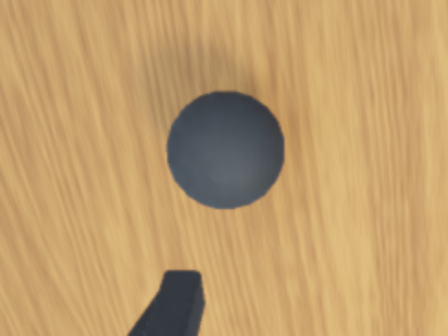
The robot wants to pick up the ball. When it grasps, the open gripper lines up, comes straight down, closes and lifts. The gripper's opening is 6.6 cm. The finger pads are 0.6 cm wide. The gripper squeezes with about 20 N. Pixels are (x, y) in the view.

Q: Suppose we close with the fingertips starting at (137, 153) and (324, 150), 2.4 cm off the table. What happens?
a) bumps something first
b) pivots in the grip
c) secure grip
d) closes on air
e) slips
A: c
